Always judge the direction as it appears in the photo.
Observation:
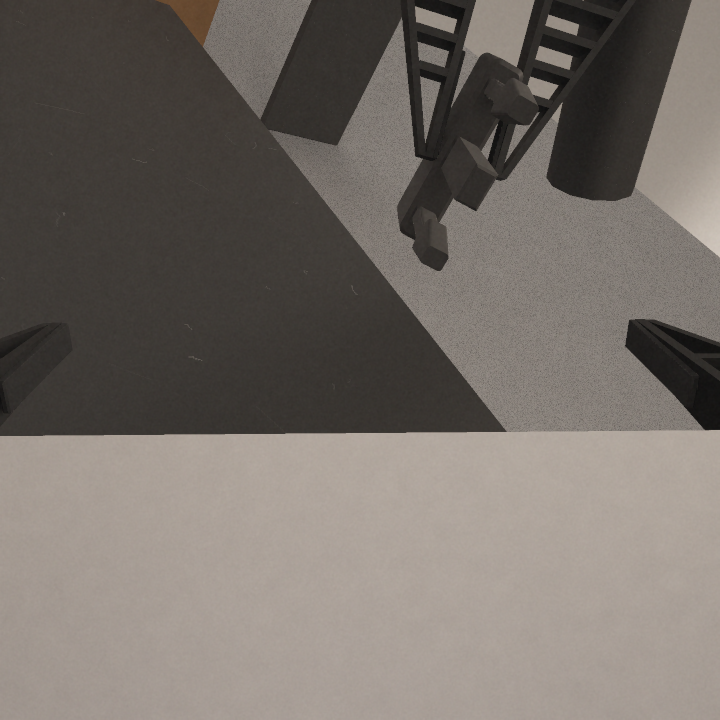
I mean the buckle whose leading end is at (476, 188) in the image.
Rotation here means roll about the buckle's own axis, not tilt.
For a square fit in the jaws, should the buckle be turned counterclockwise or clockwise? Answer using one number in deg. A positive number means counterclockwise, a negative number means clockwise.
12
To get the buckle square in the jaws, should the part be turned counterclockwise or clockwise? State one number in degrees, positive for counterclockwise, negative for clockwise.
12
